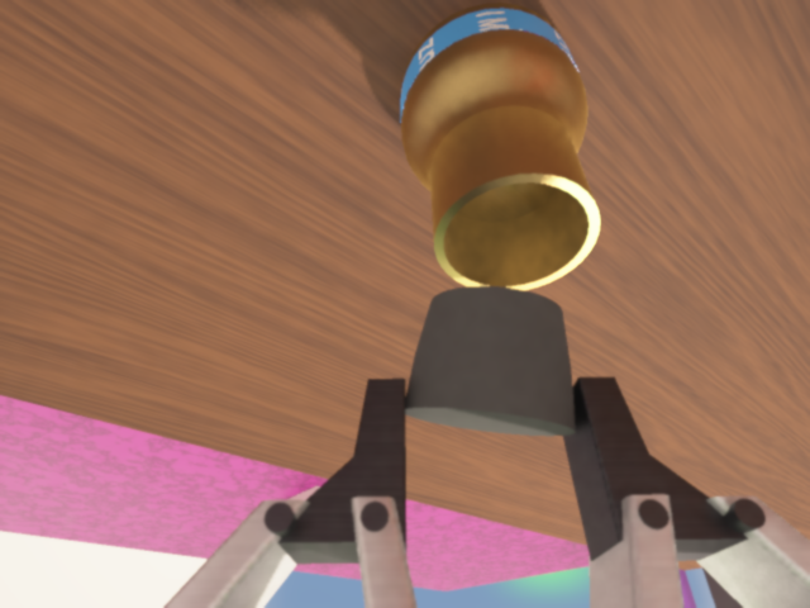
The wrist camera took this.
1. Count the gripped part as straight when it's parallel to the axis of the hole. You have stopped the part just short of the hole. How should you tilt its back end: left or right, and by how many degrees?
Right, 12.8°

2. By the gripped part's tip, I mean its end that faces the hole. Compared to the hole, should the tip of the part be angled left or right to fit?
Left.

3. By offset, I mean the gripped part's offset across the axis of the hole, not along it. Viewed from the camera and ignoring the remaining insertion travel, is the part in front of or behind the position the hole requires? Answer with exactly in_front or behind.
behind

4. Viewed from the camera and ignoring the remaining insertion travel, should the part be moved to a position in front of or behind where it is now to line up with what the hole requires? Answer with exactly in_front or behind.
in_front

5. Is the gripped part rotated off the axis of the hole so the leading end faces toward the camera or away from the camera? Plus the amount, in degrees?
toward, 16.3°
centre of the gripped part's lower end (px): (494, 310)
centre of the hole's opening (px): (515, 240)
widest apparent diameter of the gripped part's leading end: 132 px
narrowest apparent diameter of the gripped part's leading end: 43 px
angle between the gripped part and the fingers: 20.6°
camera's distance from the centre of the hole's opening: 11.7 cm
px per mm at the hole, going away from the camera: 3.0
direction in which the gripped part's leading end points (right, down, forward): [0.13, -0.94, 0.32]
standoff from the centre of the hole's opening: 15.8 mm
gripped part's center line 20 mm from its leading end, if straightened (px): (507, 392)
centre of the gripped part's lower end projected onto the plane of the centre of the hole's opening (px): (486, 258)
